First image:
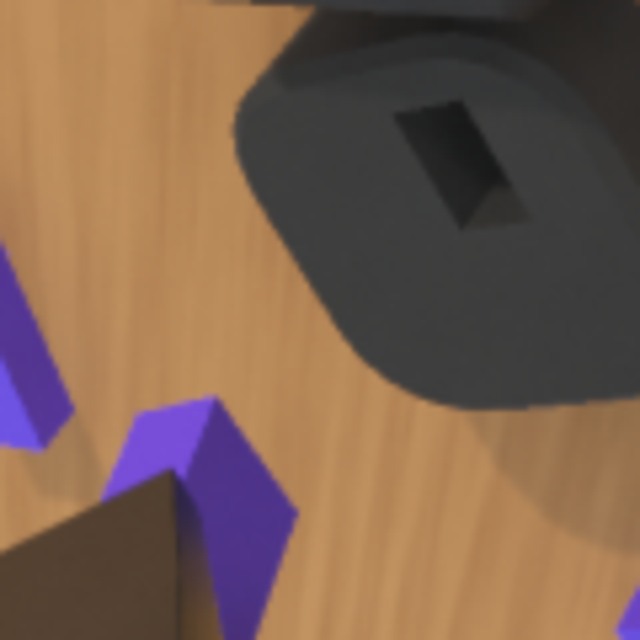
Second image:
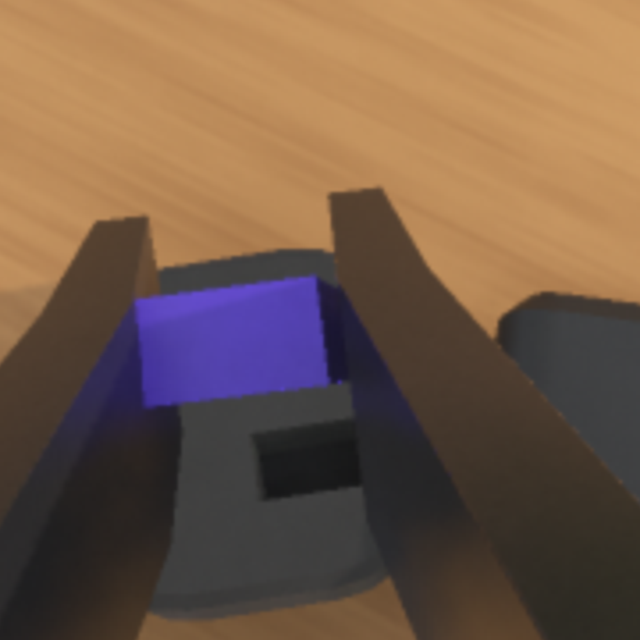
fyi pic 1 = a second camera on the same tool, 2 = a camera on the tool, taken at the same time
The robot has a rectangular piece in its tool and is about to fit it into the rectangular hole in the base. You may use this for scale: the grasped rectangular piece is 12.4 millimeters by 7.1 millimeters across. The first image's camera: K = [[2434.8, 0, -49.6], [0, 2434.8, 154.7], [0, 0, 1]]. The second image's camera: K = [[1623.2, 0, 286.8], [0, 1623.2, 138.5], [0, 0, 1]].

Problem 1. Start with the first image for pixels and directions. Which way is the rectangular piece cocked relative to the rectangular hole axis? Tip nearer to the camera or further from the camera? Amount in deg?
Further, 7.9°

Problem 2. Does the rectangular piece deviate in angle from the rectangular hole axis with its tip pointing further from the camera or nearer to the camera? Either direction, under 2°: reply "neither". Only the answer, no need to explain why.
Further

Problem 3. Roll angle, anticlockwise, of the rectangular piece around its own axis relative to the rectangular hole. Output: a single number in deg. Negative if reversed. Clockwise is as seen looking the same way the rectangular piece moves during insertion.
-2.2

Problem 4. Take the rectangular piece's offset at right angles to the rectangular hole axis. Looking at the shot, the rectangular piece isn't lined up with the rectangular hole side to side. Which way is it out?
Left

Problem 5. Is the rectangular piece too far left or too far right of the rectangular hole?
left

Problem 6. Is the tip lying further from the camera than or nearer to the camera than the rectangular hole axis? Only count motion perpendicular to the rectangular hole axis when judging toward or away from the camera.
Further

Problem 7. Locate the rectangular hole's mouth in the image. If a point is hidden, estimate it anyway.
(461, 167)

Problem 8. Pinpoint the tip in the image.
(218, 463)

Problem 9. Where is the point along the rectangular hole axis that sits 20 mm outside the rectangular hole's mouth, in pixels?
(353, 319)

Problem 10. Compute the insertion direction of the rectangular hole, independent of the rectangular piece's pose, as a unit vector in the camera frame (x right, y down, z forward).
[0.55, -0.59, 0.59]

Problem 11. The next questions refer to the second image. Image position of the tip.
(289, 347)

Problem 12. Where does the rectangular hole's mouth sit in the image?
(312, 458)

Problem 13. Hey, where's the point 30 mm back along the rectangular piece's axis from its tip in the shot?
(238, 342)

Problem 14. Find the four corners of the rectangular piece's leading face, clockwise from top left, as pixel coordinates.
(214, 315), (354, 297), (365, 379), (224, 397)

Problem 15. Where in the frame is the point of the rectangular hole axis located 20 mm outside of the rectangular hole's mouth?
(301, 421)

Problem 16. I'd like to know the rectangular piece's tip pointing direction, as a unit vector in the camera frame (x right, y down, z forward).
[0.12, 0.14, 0.98]

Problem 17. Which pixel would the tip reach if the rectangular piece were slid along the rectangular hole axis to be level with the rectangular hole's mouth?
(312, 431)

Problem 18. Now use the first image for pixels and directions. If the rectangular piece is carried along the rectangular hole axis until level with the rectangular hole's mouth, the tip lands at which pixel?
(431, 168)
